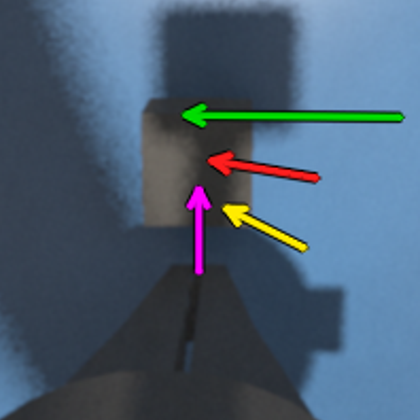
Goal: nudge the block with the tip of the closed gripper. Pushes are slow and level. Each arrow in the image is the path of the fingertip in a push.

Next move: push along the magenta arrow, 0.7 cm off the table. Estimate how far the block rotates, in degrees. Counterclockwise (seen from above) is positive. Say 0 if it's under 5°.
0
